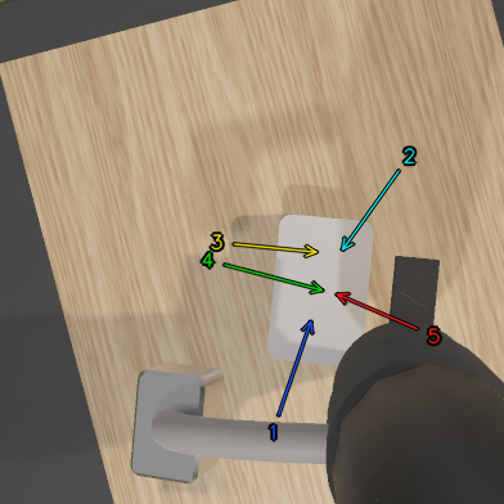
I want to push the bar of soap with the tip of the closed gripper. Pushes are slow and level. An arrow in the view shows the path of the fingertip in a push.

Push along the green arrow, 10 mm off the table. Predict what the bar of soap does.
It slides along with almost no turn.
